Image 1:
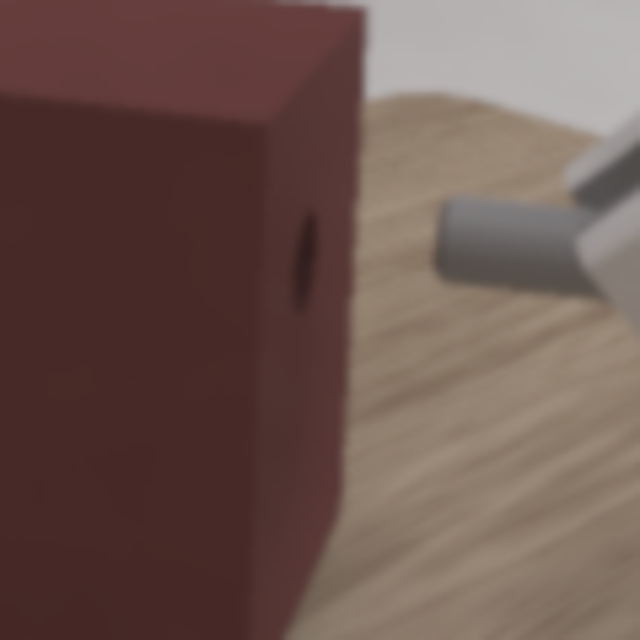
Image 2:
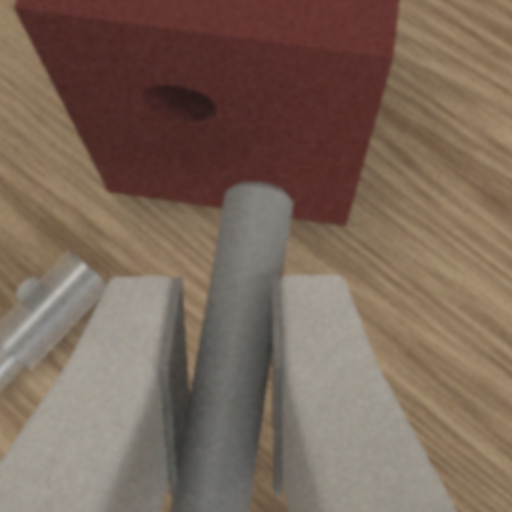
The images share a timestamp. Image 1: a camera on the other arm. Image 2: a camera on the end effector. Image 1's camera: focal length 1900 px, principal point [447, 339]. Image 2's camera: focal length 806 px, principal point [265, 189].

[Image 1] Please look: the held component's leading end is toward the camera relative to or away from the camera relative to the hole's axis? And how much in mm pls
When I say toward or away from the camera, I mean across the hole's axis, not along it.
Away, 13 mm

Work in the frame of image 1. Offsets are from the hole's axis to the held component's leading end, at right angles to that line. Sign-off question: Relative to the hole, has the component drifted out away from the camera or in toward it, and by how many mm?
Out away from the camera, 13 mm
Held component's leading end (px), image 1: [439, 237]
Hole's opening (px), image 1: [305, 264]
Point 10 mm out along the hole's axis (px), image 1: [403, 276]
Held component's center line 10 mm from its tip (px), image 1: [532, 248]
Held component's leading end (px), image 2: [260, 192]
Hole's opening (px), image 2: [179, 103]
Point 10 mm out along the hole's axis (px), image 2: [166, 167]
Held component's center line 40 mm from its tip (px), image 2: [211, 498]
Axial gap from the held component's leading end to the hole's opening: 12 mm
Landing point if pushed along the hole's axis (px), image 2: [272, 118]
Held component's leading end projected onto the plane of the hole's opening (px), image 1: [333, 224]

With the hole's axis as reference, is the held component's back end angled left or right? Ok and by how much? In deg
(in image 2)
0°

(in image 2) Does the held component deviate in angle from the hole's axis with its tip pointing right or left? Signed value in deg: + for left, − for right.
0
